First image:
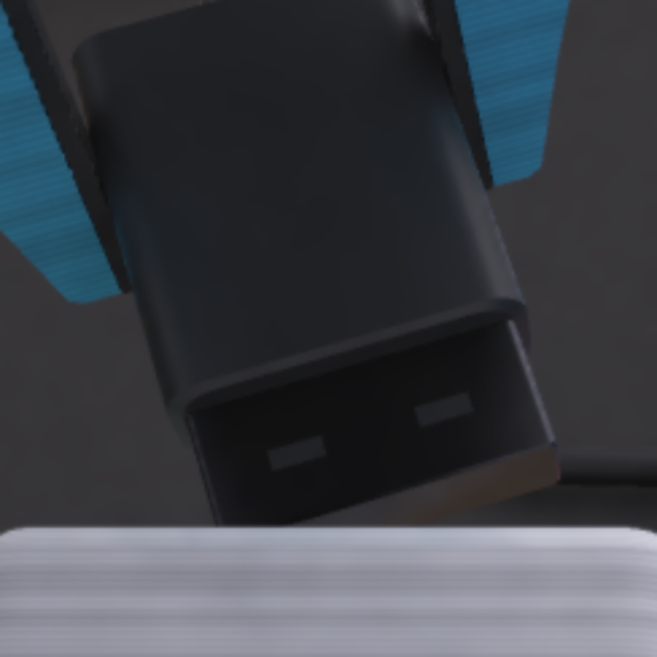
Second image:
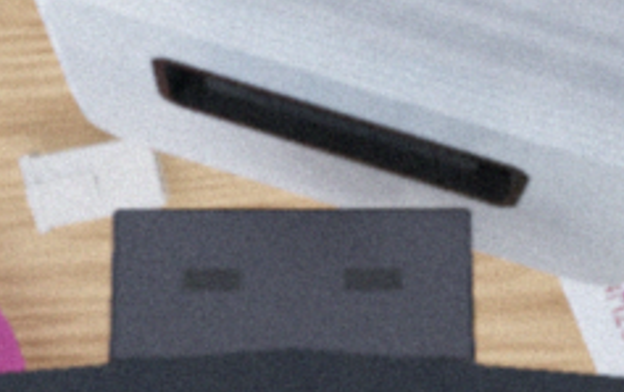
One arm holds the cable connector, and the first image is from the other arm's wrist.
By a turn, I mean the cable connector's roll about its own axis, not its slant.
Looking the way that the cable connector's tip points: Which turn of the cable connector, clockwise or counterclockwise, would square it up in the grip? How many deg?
0°

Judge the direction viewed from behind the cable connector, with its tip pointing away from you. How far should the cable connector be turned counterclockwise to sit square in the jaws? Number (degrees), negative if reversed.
0
